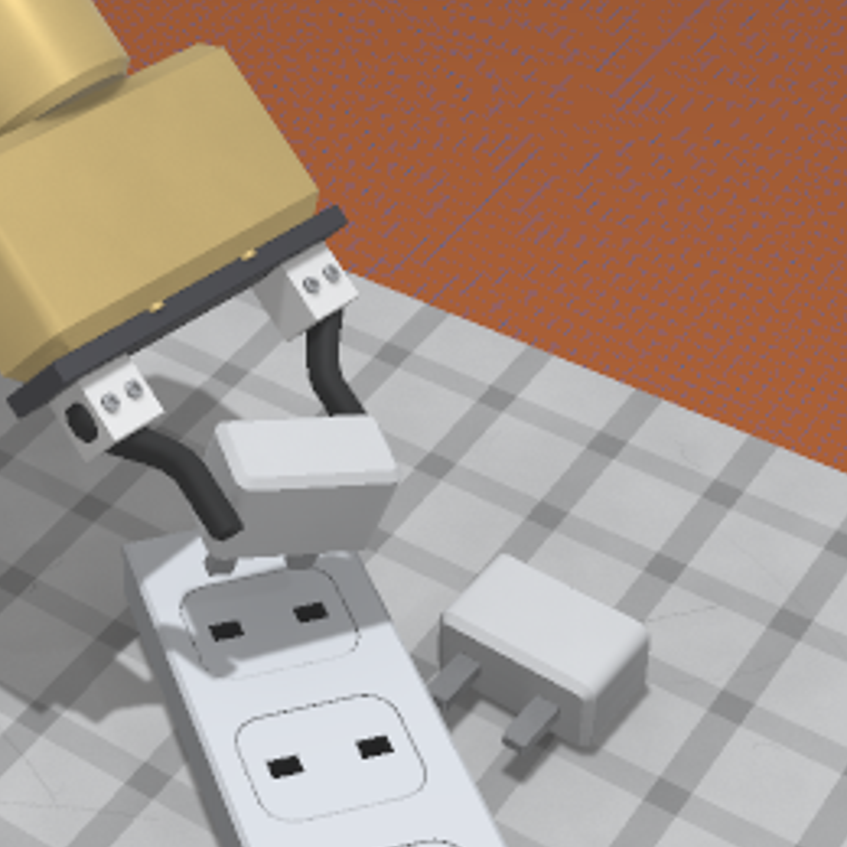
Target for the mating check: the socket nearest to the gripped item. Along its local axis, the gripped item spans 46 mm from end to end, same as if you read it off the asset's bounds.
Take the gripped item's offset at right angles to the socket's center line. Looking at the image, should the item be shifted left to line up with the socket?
No

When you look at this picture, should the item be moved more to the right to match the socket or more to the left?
right

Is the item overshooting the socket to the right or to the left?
left

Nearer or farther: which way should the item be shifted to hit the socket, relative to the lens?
Nearer

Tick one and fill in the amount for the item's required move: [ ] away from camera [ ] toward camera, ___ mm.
Toward camera, 9.0 mm

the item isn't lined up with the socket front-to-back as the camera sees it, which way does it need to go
forward, toward the camera

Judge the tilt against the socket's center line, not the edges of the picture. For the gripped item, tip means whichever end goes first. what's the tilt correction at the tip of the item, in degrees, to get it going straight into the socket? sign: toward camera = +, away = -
+5°

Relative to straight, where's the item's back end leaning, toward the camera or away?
It's leaning toward the camera.

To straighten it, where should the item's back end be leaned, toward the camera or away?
It should be leaned away from the camera.

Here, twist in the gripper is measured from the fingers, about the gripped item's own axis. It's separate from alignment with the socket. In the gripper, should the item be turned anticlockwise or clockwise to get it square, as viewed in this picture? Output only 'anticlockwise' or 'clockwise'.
anticlockwise

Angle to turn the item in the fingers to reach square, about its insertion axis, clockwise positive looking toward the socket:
-29°

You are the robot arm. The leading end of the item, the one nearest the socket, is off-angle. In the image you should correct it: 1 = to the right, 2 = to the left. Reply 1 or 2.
1

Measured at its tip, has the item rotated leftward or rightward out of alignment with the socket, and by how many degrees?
Leftward, 16°

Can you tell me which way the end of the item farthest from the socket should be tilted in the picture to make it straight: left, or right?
Left
